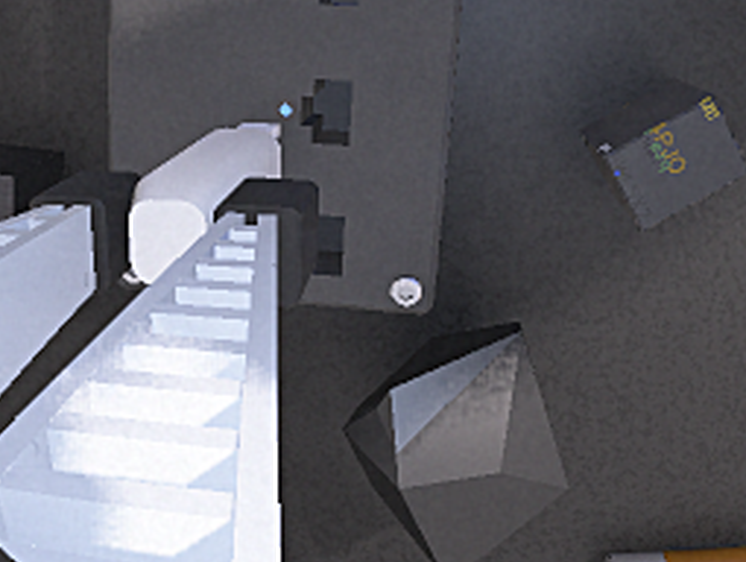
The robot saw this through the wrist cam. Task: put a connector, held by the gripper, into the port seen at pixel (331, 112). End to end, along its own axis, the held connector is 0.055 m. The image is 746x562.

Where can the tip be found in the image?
x=261, y=153
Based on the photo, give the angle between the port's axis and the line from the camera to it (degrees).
11
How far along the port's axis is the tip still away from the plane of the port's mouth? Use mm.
Hard to tell when looking along the axis: roughly 0 to 10 mm. A look from the side would settle it.
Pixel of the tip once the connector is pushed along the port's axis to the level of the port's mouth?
x=263, y=151
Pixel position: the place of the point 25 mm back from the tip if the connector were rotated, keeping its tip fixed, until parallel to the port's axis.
x=227, y=185
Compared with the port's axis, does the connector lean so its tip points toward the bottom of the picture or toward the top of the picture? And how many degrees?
0°
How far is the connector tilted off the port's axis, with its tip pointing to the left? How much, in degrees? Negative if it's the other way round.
0
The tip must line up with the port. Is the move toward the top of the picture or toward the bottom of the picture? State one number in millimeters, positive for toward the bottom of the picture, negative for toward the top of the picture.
-7
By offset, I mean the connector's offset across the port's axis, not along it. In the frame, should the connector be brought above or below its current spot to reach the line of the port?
Above
